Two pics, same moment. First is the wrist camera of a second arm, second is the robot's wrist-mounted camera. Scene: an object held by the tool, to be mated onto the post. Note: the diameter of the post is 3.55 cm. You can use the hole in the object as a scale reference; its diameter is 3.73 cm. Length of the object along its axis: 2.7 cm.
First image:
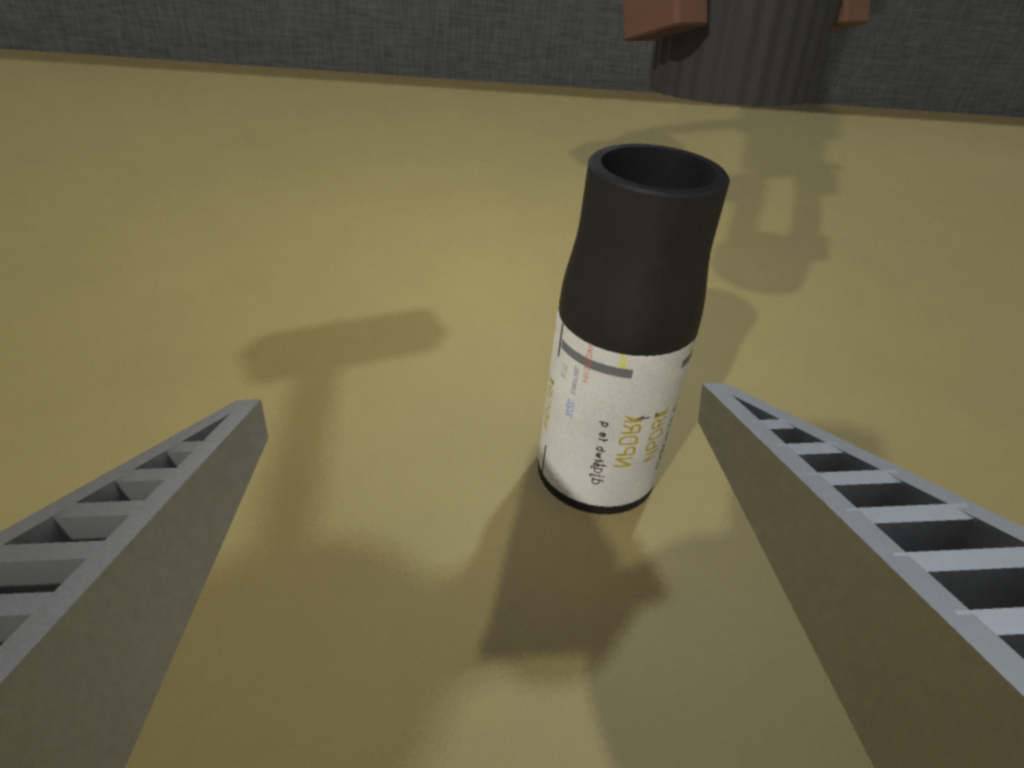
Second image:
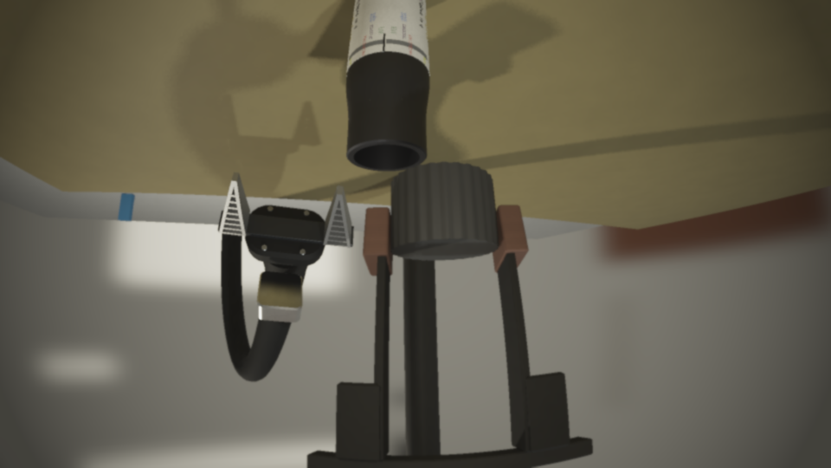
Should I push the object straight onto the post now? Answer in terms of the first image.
No. Tilt the object's rear end 4° right and 4° to the near side, pivoting on its leading end. Move the object 12.7 mm left and 20.5 mm to the near side. Then guide it straight on.
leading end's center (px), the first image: (728, 90)
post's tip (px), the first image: (658, 166)
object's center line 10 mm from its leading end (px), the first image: (736, 47)
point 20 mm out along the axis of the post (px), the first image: (676, 81)
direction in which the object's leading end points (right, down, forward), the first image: [-0.03, 0.84, 0.54]
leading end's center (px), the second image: (441, 184)
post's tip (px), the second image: (386, 158)
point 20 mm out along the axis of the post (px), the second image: (386, 202)
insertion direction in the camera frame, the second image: [-0.02, -0.99, 0.15]
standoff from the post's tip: 15.1 mm
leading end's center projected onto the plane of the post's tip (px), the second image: (440, 150)
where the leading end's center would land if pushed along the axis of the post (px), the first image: (713, 149)

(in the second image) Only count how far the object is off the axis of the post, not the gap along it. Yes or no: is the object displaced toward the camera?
Yes

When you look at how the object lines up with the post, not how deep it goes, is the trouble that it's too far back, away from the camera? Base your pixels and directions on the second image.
No
